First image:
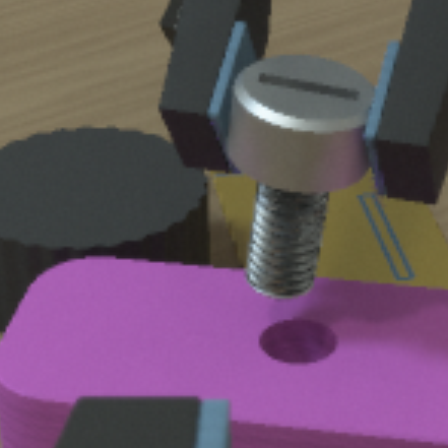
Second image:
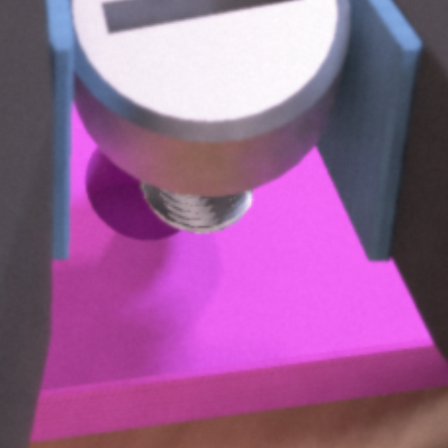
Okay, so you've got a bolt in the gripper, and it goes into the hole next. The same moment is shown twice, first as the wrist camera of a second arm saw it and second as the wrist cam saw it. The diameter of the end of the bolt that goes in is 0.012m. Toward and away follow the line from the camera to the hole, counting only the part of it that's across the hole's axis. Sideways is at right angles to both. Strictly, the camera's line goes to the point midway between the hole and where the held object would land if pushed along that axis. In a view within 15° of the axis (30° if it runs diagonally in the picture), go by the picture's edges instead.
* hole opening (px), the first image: (298, 341)

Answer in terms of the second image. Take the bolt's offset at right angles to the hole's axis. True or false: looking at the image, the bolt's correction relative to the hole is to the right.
False

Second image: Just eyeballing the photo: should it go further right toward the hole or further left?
It should go further left.
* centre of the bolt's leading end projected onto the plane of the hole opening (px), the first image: (279, 326)
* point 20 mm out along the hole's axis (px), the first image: (299, 239)
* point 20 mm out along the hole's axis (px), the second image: (163, 107)
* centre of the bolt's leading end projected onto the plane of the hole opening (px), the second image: (185, 211)
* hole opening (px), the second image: (143, 182)

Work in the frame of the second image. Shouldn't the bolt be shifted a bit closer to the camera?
No
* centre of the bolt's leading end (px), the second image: (196, 180)
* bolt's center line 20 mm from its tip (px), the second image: (198, 95)
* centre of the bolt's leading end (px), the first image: (279, 280)

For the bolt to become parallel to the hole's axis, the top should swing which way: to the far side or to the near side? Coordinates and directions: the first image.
far side

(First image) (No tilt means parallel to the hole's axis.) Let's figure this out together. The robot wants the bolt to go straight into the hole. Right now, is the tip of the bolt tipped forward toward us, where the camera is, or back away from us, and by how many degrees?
Back away from us, 3 degrees.

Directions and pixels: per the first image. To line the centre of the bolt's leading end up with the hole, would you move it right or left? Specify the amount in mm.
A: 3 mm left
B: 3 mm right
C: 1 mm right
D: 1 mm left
B

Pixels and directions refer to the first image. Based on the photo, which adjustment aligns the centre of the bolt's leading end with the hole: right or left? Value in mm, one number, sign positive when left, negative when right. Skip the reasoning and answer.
-3
